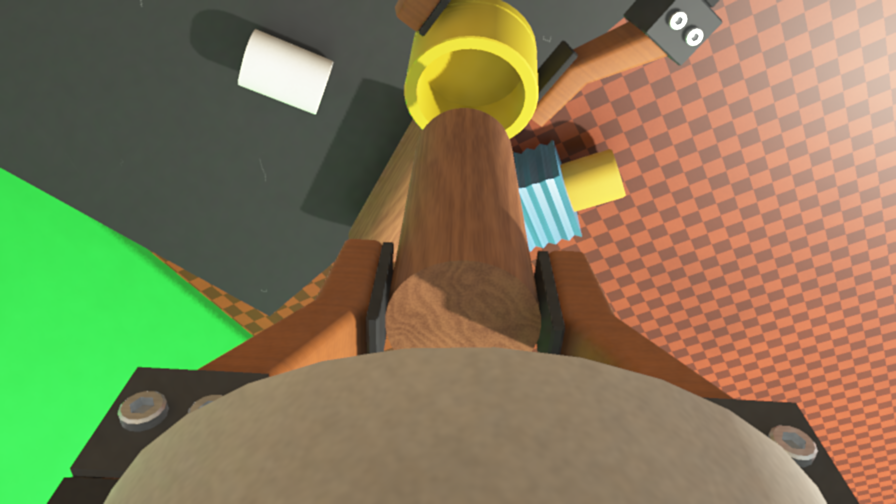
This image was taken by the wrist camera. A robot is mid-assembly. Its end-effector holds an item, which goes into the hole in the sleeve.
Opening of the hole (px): (470, 97)
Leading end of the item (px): (463, 154)
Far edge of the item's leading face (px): (460, 197)
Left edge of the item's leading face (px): (415, 151)
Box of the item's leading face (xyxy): [415, 108, 511, 197]
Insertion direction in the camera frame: [0.07, -0.77, 0.64]
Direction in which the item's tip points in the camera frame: [0.02, -0.52, 0.85]
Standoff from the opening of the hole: 19 mm
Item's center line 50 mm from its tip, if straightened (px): (451, 297)
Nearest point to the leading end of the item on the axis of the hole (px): (467, 138)
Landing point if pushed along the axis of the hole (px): (467, 113)
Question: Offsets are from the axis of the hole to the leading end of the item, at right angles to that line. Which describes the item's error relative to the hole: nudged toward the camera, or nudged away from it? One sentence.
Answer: It's nudged away from the camera.
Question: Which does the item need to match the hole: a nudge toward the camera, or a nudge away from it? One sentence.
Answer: It needs a nudge toward the camera.
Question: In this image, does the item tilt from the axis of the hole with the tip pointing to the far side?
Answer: Yes
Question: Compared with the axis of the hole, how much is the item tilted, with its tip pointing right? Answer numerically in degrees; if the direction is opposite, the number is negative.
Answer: -2
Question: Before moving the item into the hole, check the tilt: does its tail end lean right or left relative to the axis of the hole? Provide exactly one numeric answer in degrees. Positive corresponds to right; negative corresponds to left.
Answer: 2
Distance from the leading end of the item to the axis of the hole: 6 mm
